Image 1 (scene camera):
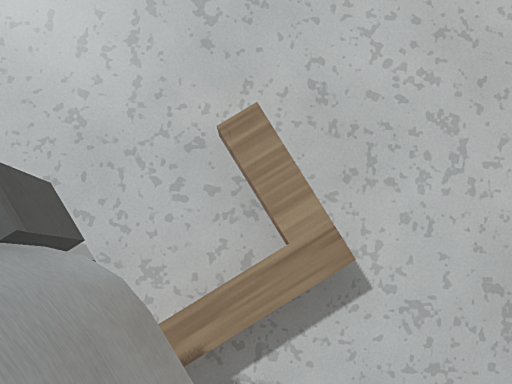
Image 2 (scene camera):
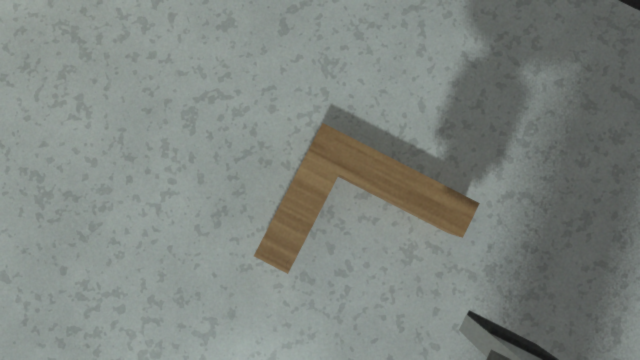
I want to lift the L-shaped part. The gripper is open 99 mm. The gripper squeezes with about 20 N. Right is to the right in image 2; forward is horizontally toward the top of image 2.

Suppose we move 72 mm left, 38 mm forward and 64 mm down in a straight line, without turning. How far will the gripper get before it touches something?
About 93 mm
